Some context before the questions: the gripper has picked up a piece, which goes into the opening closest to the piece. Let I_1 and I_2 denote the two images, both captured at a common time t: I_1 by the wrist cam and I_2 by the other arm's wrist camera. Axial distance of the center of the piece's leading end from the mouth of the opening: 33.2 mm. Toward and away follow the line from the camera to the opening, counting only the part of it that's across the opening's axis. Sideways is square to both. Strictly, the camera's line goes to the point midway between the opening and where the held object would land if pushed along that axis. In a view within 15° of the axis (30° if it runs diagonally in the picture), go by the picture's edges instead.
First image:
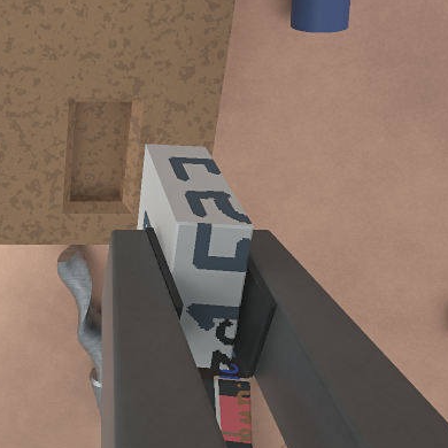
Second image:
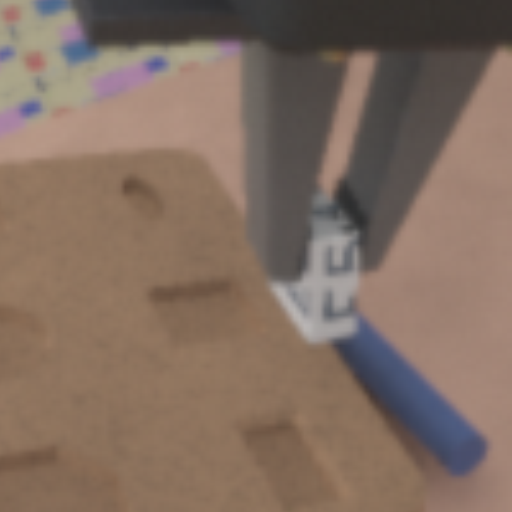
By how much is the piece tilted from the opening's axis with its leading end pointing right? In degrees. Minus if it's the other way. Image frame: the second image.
6.7
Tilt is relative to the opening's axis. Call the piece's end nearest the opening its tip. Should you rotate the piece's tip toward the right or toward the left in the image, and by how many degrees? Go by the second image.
Toward the left, 6.7°
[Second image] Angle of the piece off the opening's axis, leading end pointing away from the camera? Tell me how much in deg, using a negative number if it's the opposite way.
1.5
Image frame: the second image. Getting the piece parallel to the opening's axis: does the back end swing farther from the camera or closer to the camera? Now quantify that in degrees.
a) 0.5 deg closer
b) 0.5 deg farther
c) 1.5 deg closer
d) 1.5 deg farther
d
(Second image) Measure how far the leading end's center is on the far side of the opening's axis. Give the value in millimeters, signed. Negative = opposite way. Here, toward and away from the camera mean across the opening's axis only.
9.4
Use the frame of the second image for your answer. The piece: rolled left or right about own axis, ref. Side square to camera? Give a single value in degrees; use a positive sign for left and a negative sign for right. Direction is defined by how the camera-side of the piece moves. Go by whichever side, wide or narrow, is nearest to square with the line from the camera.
-23.8
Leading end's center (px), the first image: (167, 205)
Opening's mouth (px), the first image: (101, 157)
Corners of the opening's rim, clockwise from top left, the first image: (77, 105), (134, 105), (124, 206), (71, 206)
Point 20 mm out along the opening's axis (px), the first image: (123, 205)
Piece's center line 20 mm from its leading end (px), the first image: (196, 278)
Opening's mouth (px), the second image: (291, 457)
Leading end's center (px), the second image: (310, 307)
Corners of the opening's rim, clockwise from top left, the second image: (242, 423), (294, 413), (343, 491), (288, 503)
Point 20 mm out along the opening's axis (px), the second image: (301, 385)
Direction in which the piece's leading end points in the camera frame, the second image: [-0.13, 0.81, 0.57]
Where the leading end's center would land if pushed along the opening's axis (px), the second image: (291, 428)
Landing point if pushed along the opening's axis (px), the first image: (121, 123)
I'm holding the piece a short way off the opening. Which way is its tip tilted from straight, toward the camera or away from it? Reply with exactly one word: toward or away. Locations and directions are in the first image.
away
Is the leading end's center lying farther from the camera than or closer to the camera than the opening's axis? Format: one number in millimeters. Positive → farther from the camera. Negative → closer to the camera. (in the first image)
-5.9
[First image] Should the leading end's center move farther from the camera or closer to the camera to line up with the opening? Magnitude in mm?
Farther, 5.9 mm
